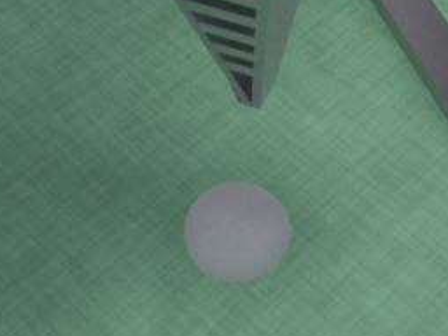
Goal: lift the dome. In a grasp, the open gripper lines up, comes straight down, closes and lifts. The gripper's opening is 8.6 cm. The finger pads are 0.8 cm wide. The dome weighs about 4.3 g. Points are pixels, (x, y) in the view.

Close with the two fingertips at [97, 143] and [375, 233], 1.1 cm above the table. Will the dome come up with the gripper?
No.
